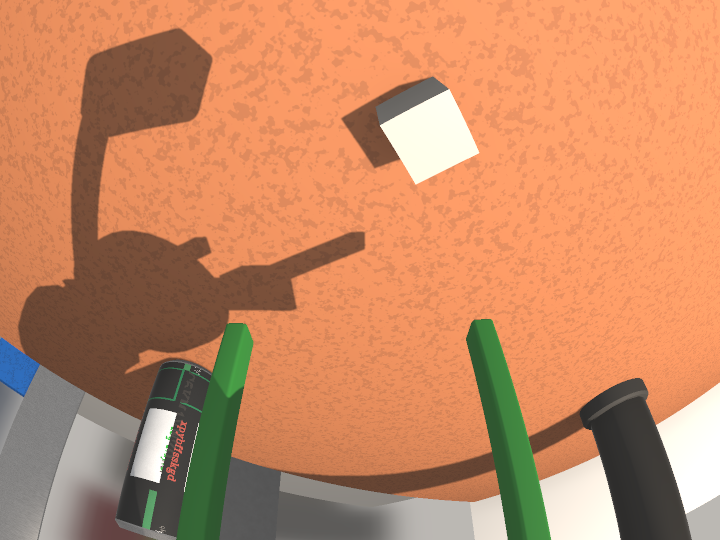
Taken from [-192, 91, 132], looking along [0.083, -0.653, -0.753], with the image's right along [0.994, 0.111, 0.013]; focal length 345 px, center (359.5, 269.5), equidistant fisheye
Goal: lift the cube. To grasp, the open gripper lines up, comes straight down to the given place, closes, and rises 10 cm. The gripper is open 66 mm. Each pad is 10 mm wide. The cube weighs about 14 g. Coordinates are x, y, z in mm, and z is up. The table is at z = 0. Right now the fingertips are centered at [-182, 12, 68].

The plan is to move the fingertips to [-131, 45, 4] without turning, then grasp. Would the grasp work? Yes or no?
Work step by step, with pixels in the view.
Open fingertips: [411, 158] and [554, 167]
Their height above the table: 4 mm
Way in: a finger hits the cube at [415, 184].
Answer: No
